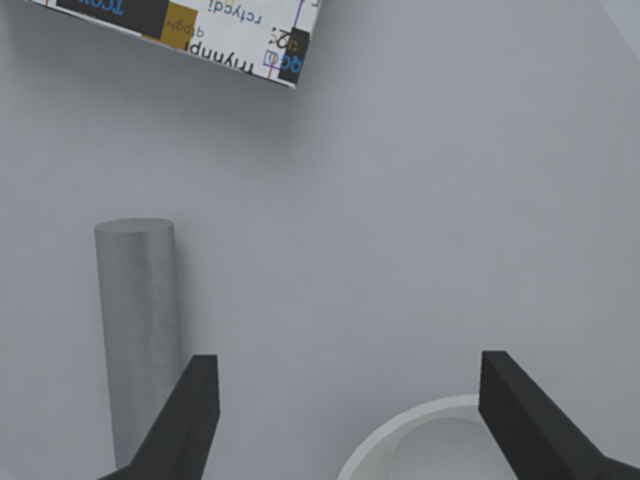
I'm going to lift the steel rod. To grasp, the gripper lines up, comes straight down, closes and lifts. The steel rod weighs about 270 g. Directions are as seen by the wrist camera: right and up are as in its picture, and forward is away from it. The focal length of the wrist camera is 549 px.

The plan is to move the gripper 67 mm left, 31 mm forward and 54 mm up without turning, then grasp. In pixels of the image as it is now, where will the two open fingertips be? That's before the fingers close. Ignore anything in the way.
(20, 184) and (235, 182)

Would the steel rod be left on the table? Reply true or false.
true

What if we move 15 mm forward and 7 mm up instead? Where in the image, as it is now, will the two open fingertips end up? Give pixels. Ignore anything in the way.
(229, 345) and (464, 342)

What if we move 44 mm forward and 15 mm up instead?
(242, 306) and (440, 303)
